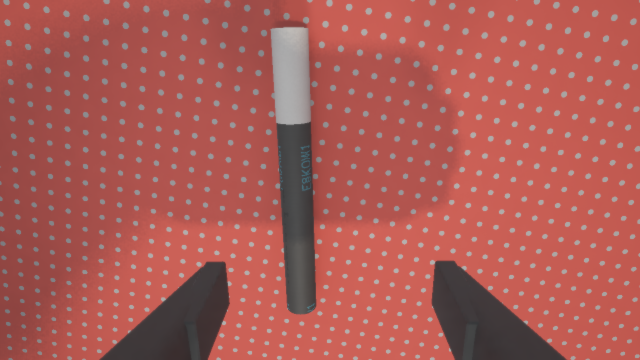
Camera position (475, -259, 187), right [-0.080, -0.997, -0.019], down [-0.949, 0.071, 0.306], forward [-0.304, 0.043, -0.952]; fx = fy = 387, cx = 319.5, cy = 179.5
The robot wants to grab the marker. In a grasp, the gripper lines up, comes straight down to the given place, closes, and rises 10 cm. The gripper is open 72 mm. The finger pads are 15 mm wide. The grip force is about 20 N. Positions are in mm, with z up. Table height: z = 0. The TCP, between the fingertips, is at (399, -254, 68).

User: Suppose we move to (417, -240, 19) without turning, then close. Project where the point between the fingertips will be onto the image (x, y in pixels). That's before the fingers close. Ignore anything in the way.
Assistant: (295, 190)

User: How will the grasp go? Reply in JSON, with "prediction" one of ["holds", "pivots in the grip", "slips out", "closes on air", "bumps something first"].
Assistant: {"prediction": "closes on air"}
